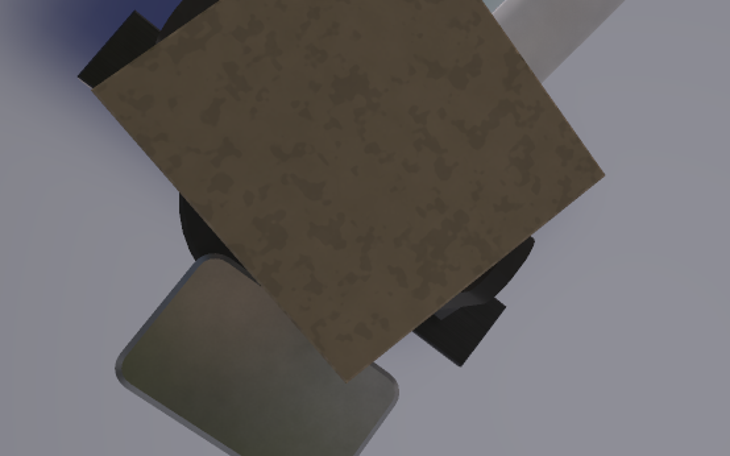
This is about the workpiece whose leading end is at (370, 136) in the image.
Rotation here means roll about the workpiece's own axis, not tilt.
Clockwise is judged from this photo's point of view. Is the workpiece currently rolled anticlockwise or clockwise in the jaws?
Clockwise
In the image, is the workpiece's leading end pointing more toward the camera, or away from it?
Toward
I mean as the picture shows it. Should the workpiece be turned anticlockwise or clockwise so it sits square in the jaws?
Anticlockwise
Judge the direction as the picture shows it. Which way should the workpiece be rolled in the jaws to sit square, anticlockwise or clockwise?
Anticlockwise
